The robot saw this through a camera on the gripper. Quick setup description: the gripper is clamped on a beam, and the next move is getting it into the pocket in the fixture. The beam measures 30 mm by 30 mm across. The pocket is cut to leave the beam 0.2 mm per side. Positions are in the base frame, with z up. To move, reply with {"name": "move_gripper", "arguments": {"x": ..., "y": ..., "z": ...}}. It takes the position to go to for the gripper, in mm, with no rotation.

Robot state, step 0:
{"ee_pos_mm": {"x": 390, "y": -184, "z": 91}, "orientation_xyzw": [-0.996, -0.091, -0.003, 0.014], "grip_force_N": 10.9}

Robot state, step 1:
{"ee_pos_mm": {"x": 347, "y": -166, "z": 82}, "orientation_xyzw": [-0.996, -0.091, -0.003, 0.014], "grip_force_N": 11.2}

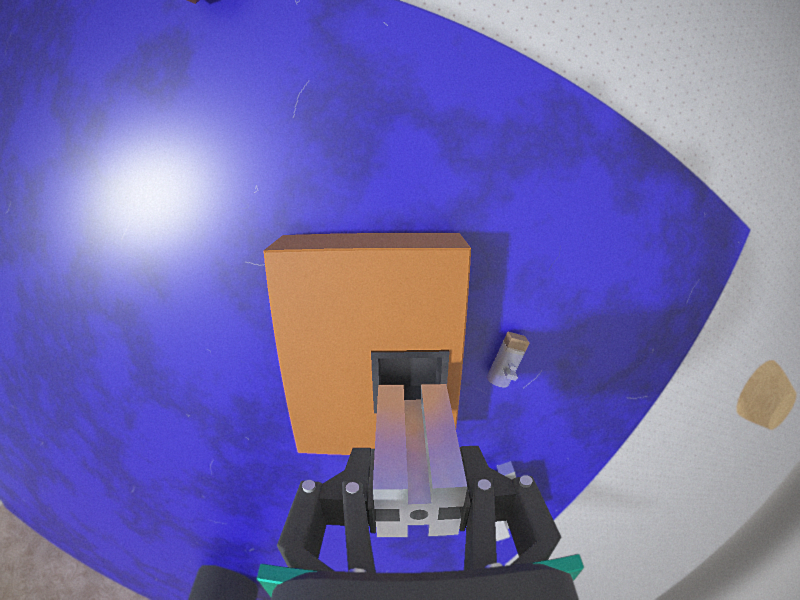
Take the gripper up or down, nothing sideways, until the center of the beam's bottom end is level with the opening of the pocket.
{"name": "move_gripper", "arguments": {"x": 347, "y": -166, "z": 65}}
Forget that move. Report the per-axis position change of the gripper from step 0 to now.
{"x": -43, "y": 18, "z": -9}
